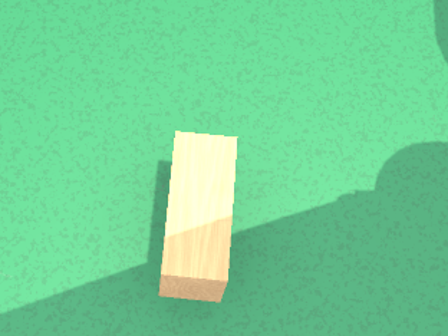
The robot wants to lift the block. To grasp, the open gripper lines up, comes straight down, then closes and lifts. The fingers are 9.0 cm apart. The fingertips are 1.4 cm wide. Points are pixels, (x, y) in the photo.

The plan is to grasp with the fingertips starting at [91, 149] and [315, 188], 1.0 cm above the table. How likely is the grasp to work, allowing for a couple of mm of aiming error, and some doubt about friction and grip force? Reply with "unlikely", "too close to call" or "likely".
likely
